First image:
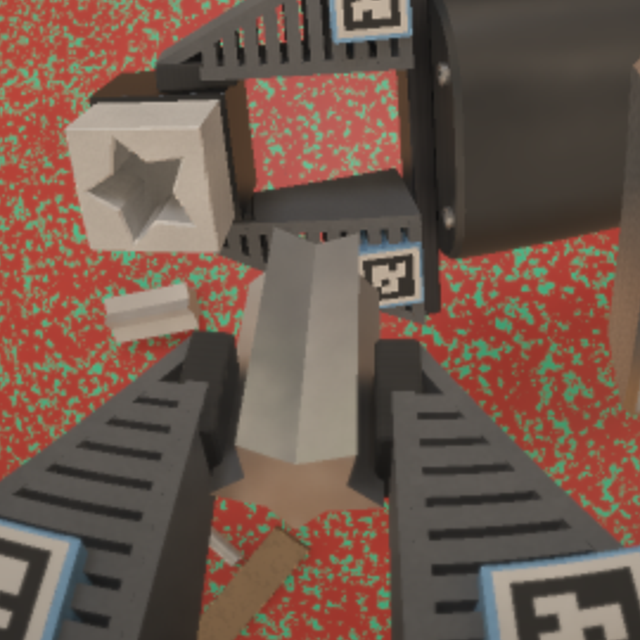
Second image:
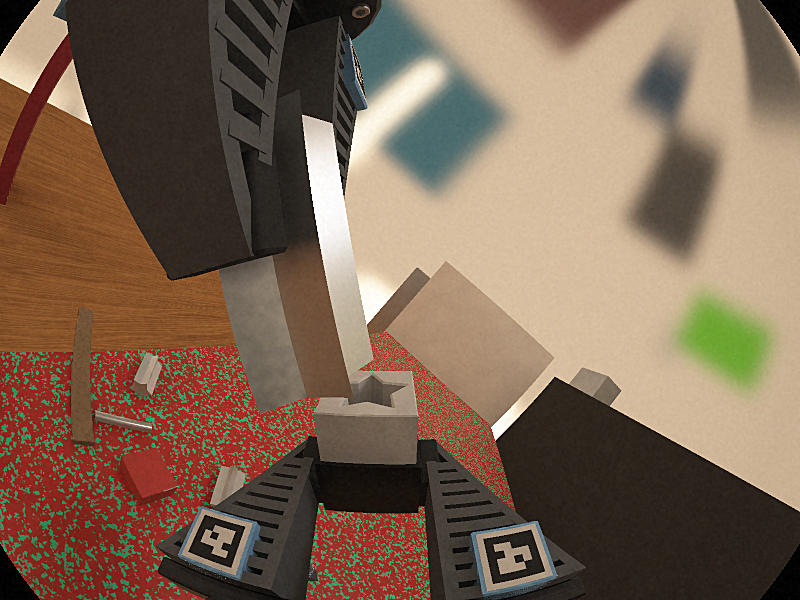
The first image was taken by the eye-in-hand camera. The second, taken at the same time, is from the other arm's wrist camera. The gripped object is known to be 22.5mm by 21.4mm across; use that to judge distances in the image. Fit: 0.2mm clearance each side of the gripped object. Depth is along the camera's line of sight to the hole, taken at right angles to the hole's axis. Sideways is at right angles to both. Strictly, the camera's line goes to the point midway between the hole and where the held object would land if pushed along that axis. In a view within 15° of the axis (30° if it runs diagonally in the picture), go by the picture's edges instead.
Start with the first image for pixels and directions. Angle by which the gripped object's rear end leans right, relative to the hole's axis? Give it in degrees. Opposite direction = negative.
5
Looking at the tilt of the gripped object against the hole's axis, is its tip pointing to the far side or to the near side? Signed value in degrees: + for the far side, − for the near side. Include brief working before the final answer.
Tip at (315, 273)
30 mm back along its center line: (302, 411)
If it were straight, that would be at (298, 386)
The difference has a component of 25.4 px to the far side
At about 5.39 px/mm, that's 25.4 / 5.39 = 4.7 mm
Its rear end leans asin(4.7 / 30) = 9° that way, so its tip points to the near side
Answer: -9
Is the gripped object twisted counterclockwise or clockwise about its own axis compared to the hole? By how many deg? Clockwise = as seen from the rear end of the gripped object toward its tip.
10 degrees counterclockwise
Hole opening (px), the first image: (140, 193)
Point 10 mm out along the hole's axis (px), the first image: (124, 214)
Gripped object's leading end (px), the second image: (311, 379)
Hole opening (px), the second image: (369, 389)
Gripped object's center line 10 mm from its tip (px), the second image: (296, 323)
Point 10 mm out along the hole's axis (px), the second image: (368, 360)
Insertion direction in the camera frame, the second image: [-0.01, 0.98, 0.18]
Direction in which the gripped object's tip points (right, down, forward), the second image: [0.17, 0.97, 0.17]
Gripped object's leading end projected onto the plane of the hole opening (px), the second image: (324, 471)
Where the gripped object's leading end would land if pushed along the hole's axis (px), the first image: (323, 218)
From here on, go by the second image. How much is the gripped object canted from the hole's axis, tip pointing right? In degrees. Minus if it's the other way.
10
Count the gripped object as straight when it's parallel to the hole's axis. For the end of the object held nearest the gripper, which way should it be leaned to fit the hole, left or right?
right
